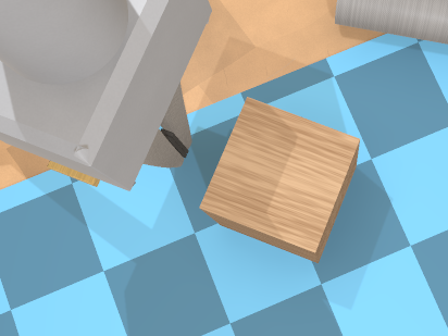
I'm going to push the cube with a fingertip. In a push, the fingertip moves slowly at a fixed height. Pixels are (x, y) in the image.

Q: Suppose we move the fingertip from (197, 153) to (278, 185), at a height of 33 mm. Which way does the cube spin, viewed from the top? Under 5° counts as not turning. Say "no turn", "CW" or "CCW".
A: no turn
